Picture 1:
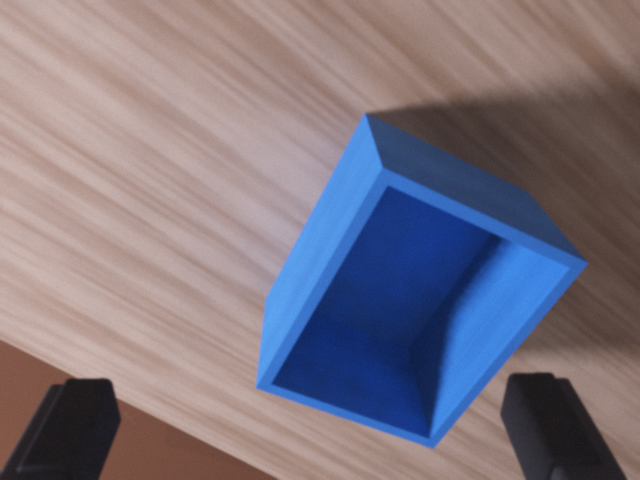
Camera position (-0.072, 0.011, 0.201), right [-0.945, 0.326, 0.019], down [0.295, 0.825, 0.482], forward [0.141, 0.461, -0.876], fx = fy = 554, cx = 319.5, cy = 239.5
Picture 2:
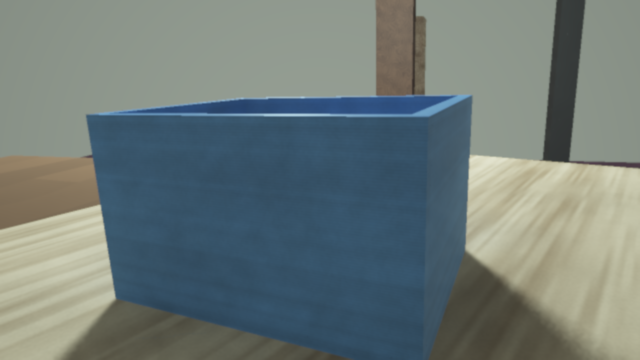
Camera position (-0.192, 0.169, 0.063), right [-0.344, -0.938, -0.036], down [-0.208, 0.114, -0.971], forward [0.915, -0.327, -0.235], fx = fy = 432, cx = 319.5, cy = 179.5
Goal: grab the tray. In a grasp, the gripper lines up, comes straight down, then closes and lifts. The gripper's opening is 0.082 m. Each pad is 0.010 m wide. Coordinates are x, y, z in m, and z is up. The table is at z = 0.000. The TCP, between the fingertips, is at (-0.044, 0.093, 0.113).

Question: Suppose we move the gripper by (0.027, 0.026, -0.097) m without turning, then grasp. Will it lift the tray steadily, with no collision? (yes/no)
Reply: yes

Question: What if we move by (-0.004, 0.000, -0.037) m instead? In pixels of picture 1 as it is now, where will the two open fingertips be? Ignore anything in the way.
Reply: (171, 295) and (474, 292)

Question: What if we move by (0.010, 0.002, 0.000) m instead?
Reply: (79, 418) and (457, 413)

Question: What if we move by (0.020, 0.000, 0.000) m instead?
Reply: (35, 423) and (412, 417)
